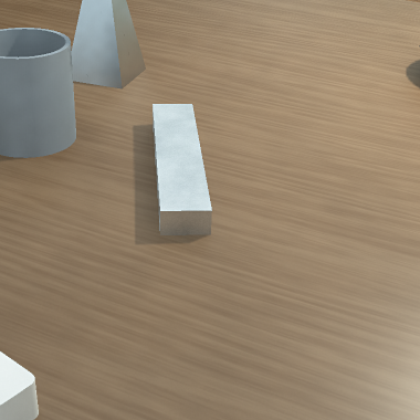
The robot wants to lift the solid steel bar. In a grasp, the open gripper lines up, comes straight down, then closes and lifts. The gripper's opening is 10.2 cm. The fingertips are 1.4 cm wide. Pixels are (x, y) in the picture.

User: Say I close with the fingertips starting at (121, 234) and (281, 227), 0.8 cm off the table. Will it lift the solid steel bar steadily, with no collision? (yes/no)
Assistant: no
